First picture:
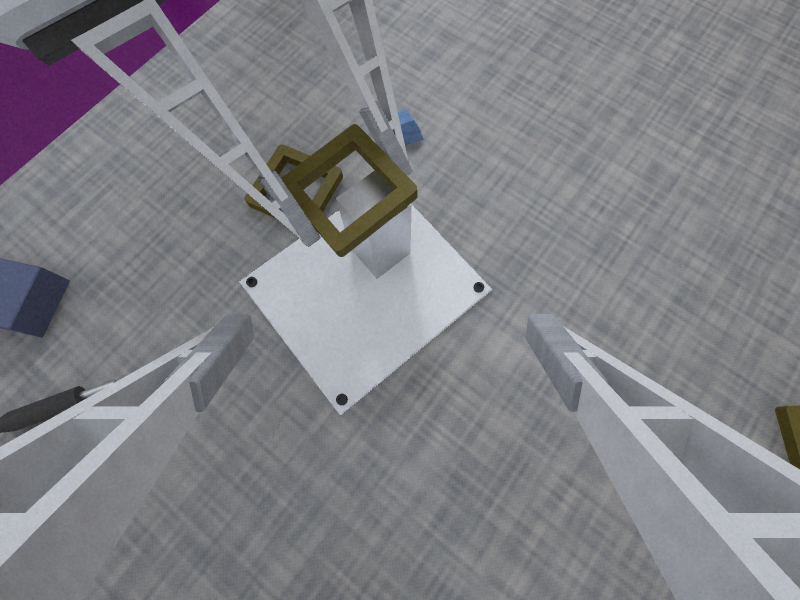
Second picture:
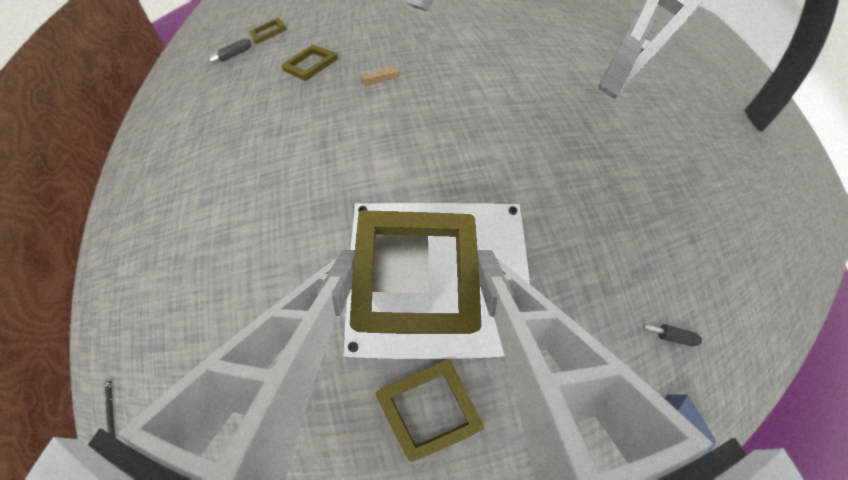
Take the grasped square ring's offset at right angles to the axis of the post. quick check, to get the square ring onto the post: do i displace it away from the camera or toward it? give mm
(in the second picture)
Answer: away from the camera, 8 mm
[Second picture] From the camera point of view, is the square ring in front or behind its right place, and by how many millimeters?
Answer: In front, 8 mm
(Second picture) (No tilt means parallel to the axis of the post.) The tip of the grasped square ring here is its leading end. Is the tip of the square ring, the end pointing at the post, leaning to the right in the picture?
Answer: No
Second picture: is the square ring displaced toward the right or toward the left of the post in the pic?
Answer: toward the right
